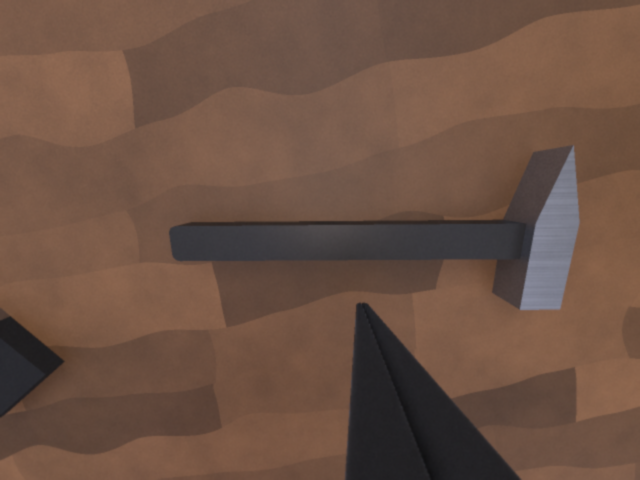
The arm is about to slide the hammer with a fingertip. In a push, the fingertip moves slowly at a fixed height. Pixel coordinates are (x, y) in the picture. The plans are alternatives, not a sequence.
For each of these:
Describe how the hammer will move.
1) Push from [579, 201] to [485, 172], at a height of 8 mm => It slides, and turns counterclockwise by about 35° (seen from above).
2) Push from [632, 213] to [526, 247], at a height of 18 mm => It slides along with almost no turn.
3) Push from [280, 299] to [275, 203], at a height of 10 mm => It slides, and turns clockwise by about 15° (seen from above).
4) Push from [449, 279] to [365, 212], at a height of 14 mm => It slides, and turns clockwise by about 15° (seen from above).
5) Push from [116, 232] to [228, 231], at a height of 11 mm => It slides along with almost no turn.
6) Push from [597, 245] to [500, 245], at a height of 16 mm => It slides along with almost no turn.
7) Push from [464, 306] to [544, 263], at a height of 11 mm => It slides, and turns counterclockwise by about 25° (seen from above).
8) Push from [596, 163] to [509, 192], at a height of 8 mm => It slides, and turns counterclockwise by about 25° (seen from above).
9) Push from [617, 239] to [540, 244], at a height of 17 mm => It slides along with almost no turn.
